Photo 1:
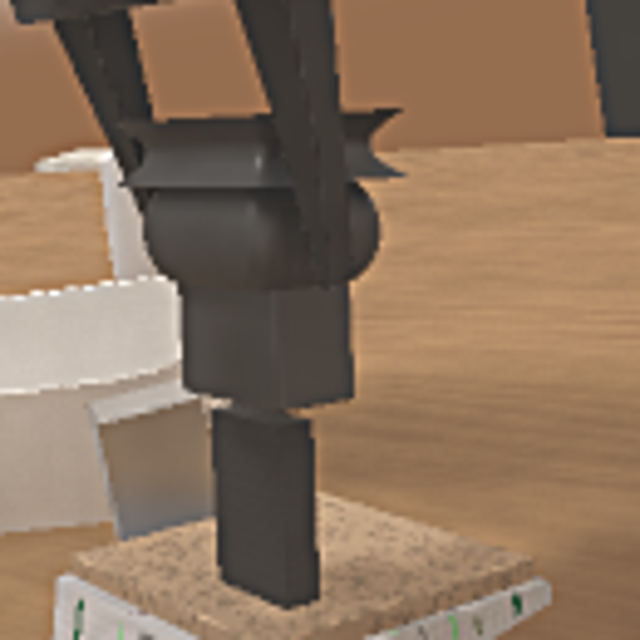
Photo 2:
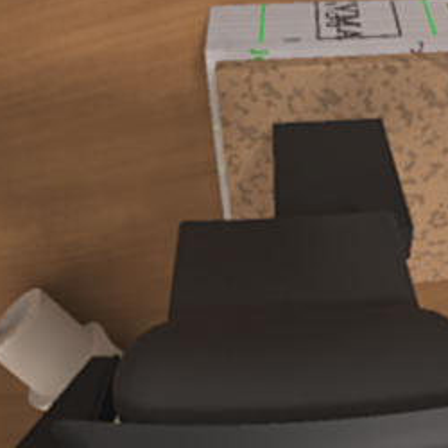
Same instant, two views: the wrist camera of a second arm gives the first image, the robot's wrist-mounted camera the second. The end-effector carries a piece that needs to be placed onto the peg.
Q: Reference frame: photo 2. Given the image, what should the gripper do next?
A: Shift the piece 9.6 mm right and 5.5 mm farther from the camera. Then guide it straight on.
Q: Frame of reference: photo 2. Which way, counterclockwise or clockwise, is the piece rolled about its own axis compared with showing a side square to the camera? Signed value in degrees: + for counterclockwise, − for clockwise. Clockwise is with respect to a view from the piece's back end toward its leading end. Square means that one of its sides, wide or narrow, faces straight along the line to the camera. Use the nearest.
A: -1
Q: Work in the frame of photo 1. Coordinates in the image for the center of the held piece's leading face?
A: [267, 394]
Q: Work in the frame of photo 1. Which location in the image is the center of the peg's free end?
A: [260, 413]
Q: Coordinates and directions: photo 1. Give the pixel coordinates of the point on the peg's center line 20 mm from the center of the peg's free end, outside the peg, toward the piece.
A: [255, 314]
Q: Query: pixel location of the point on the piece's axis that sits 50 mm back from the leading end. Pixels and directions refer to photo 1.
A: [253, 133]
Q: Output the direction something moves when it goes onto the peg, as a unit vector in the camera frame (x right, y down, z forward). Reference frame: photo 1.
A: [0.04, 1.00, 0.08]
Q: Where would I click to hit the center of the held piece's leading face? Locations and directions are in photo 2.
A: [288, 256]
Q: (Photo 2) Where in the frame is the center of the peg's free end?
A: [344, 248]
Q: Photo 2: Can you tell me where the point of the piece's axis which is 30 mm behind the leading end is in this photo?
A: [300, 413]
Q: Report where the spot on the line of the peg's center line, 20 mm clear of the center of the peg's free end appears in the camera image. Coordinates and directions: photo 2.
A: [358, 336]
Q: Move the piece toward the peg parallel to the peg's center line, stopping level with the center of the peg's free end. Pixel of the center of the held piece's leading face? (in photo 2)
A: [287, 231]
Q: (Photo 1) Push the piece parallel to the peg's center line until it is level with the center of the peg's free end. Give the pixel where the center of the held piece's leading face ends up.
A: [268, 425]
